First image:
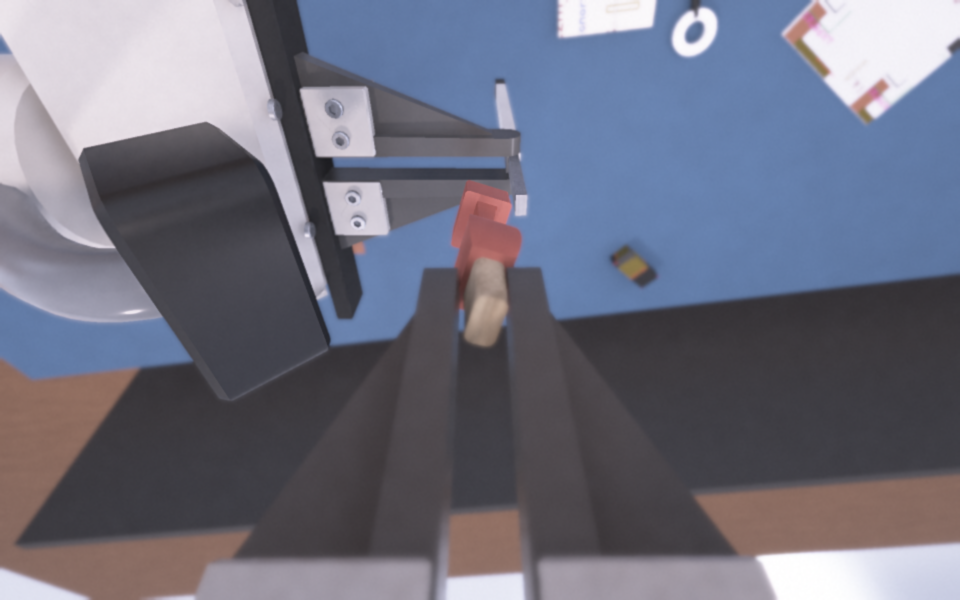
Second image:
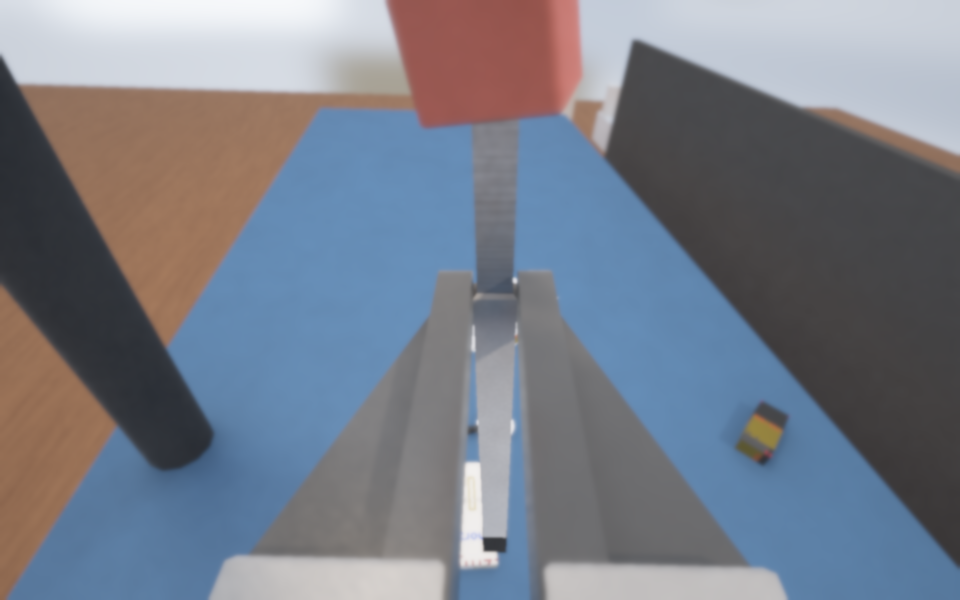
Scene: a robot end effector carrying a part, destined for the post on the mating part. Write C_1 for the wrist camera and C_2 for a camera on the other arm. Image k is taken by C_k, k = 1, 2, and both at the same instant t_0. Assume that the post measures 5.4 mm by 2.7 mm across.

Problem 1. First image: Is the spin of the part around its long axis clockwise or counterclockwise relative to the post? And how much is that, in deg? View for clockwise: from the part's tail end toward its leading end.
clockwise, 18°
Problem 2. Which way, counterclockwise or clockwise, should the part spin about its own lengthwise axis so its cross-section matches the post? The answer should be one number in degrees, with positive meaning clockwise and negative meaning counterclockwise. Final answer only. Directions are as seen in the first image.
-18
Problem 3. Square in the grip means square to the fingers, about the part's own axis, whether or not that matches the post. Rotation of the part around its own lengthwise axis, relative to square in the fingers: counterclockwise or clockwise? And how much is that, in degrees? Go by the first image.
clockwise, 18°
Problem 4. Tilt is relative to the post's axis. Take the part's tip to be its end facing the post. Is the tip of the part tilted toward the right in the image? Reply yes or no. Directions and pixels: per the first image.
no
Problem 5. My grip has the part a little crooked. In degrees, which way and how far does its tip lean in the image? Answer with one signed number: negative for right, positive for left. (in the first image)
2°
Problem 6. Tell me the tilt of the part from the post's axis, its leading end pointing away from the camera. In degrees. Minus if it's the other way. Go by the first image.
10
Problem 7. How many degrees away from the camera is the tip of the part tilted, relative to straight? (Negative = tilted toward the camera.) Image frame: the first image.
10°
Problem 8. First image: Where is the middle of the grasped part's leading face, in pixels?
(480, 211)
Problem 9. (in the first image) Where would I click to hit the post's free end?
(521, 205)
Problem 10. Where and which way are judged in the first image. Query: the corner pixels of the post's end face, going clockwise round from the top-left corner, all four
(515, 195), (527, 194), (526, 215), (515, 215)
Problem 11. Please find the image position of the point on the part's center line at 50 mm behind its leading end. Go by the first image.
(485, 317)
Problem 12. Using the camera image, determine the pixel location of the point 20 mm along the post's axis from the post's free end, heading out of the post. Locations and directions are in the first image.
(529, 249)
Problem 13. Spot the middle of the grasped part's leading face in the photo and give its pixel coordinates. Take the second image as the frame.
(503, 103)
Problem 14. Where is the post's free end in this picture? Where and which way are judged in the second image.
(495, 91)
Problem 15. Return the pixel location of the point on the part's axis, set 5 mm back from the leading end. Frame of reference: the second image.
(493, 40)
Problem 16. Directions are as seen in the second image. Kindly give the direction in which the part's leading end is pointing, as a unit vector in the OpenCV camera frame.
[0.20, 0.76, 0.62]
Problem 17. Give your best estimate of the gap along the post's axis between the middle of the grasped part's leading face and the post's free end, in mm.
1.4 mm
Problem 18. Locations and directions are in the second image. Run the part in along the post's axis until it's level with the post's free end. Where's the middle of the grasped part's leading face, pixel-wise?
(503, 119)
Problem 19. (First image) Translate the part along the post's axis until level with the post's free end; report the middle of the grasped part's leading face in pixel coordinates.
(479, 208)
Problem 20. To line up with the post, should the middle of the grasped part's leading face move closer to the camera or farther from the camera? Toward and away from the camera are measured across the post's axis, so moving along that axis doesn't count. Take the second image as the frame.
farther
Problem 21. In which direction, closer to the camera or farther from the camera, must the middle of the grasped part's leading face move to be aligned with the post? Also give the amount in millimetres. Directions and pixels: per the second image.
farther, 9.8 mm
